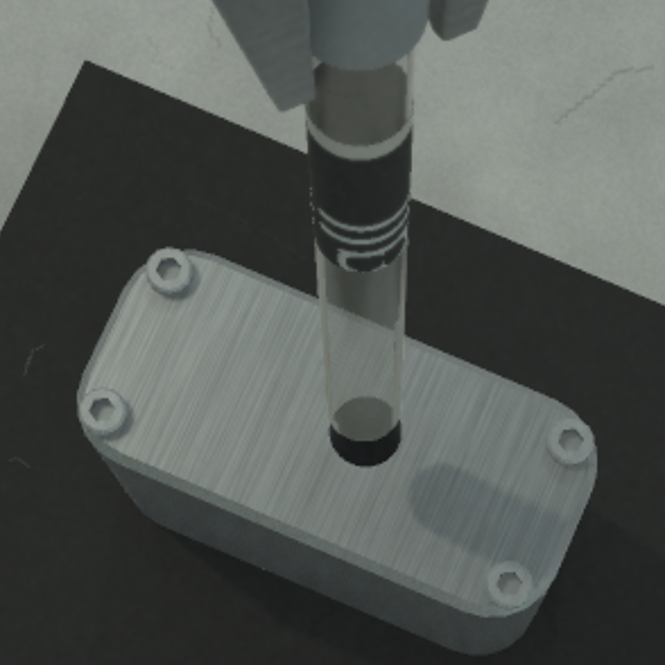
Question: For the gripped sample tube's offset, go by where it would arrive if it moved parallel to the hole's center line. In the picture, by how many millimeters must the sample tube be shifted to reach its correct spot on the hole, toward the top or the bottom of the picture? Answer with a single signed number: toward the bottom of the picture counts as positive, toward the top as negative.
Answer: -2 mm

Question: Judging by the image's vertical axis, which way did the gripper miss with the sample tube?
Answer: Down

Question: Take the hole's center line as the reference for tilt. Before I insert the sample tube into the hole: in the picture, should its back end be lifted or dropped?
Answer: Dropped

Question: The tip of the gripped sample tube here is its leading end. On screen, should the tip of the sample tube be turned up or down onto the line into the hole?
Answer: up
